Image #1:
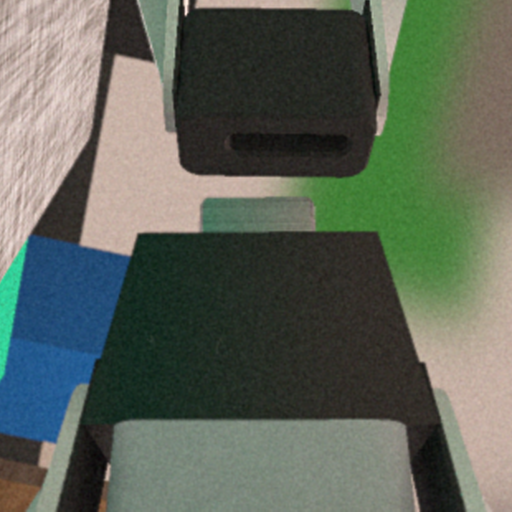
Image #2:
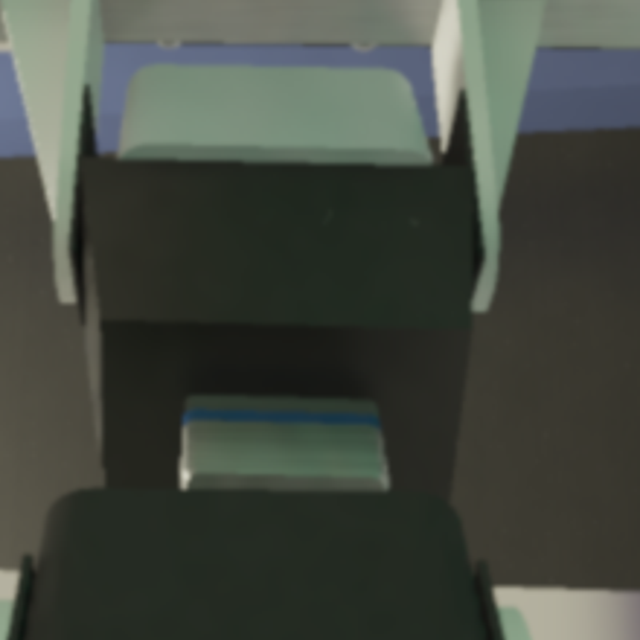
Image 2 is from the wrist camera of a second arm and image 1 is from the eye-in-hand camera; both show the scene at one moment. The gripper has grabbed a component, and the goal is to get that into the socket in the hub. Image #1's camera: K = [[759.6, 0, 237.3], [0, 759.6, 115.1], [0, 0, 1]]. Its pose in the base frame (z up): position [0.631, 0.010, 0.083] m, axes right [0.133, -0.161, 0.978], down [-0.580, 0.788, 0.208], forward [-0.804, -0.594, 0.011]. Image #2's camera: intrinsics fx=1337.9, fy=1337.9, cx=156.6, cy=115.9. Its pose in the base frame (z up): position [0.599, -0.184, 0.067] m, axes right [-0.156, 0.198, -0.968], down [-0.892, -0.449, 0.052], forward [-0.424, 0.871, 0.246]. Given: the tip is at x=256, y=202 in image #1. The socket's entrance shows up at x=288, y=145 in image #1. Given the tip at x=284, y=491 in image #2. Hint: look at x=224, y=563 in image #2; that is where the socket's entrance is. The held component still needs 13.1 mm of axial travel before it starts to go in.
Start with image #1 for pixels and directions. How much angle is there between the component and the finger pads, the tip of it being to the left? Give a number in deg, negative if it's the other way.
+1
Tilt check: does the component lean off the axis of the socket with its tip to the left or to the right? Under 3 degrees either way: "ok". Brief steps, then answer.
Tip at x=256, y=202
50 mm back along its center line: x=259, y=464
If it were straight, that would be at x=257, y=464
The difference has a component of 2.0 px to the right
At about 5.98 px/mm, that's 2.0 / 5.98 = 0.3 mm
Its tail end leans asin(0.3 / 50) = 0° that way
=> ok
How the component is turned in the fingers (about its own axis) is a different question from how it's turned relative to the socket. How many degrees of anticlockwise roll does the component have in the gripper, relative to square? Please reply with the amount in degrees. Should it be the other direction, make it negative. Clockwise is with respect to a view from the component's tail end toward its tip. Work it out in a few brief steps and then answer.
Across its tip, its midline runs from x=203, y=203 to x=310, y=202
Square in the fingers, that would run from x=203, y=202 to x=310, y=202
So it's rolled about 1° anticlockwise
=> +1
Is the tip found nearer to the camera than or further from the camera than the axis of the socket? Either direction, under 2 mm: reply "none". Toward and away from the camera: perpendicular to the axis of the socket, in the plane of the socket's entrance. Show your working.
Image #1: tip at x=256, y=202, socket at x=288, y=145
Image #2: tip at x=284, y=491, socket at x=224, y=563
Let g be the gap along the axis, d the offset away from image #1's camera, and s the offset to the right in image #1
s ≈ -6.8 mm
In image #1 it looks 11.6 mm out along the axis: 0.83 g + 0.55 d + 0.01 s = 11.6
In image #2 it looks 7.9 mm out along the axis: 0.7 g - 0.71 d + 0.03 s = 7.9
Solving: g = 13.1 mm, d = 1.5 mm
=> none
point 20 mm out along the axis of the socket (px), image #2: x=225, y=437
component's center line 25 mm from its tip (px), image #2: x=276, y=356
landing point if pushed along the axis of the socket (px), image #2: x=289, y=577
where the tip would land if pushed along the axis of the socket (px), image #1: x=256, y=149
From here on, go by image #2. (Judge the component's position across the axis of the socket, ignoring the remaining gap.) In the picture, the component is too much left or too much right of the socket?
Too much right
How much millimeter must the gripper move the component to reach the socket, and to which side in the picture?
6.7 mm to the left
